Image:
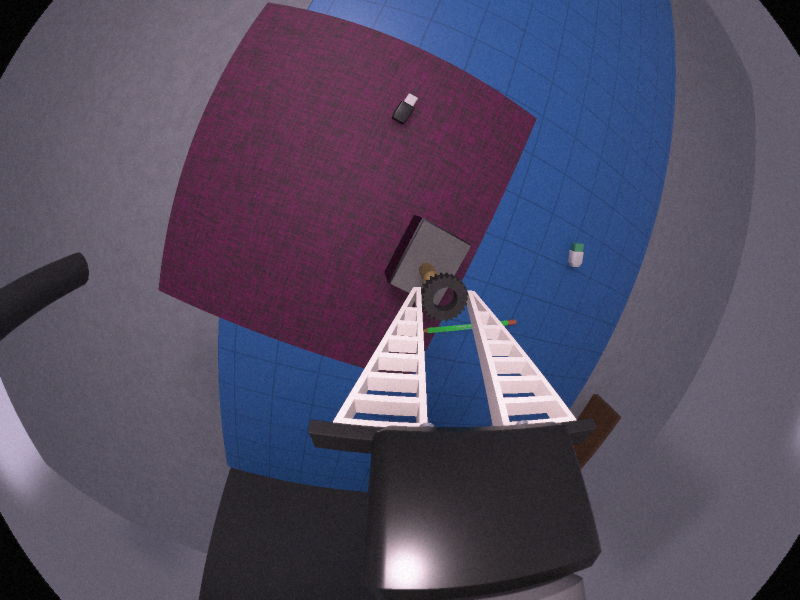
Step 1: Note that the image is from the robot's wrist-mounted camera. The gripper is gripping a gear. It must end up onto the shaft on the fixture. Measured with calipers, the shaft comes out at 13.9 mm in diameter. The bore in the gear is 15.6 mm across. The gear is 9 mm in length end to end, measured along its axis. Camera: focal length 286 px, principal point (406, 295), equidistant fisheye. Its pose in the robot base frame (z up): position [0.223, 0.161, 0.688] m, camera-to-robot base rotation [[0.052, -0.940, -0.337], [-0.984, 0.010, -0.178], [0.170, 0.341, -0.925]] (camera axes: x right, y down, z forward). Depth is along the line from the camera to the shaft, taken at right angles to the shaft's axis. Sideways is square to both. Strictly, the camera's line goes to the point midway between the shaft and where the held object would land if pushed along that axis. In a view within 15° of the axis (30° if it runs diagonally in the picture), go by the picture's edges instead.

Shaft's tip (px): (432, 280)
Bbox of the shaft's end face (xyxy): [425, 273, 438, 286]
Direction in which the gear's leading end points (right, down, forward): [-0.11, -0.33, 0.94]
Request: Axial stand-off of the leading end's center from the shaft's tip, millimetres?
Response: Hard to tell at this size: about 26 to 50 mm. A closer look would settle it.
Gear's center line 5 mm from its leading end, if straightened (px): (443, 296)
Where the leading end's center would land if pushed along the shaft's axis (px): (432, 278)
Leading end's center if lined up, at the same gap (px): (441, 296)
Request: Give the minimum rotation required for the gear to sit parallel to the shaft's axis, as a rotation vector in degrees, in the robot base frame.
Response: [-3, 3, 0]
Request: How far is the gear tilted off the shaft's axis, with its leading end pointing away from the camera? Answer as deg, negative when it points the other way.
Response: -4
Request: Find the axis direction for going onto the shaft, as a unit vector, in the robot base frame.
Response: [-0.06, -0.12, -0.99]
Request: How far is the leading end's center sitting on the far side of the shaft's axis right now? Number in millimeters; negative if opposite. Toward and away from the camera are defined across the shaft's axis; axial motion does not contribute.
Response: -1
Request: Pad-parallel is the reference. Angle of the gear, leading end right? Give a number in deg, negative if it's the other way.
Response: -6
